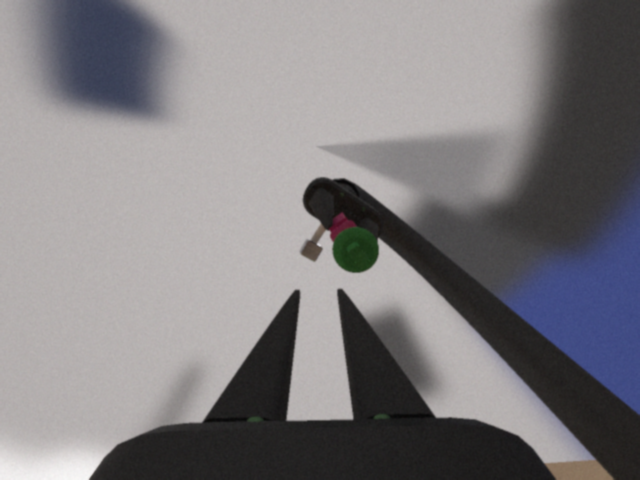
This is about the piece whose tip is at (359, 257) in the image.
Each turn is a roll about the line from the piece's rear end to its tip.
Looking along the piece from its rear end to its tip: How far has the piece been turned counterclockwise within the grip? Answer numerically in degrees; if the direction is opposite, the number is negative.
+22
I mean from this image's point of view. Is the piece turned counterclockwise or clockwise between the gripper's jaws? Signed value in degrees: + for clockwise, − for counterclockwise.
+22
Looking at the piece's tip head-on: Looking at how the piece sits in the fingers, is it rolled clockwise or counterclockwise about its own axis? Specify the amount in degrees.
Clockwise, 22°
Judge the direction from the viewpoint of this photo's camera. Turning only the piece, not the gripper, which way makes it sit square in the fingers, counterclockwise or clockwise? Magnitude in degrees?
Counterclockwise, 22°
